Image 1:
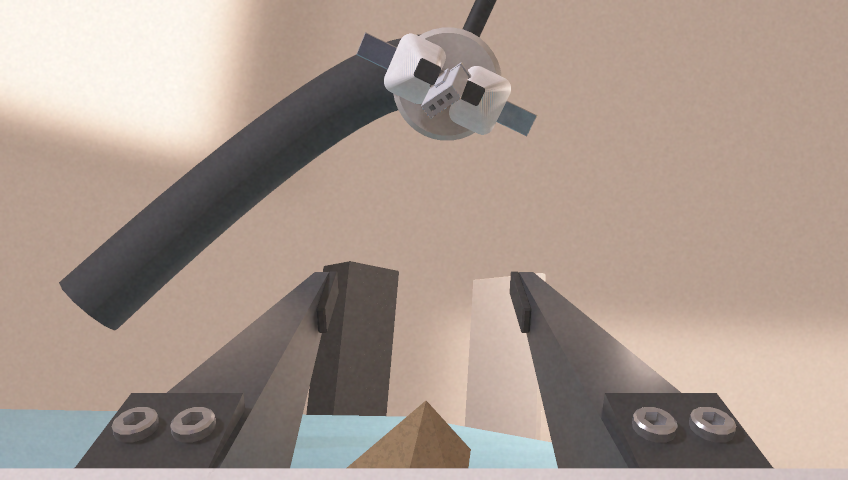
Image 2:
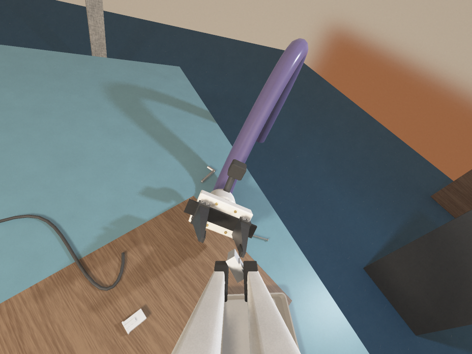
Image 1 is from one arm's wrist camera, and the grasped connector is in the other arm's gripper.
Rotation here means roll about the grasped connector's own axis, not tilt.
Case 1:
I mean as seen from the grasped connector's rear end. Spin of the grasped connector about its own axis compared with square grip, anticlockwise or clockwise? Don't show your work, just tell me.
anticlockwise

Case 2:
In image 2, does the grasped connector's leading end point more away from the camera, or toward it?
away
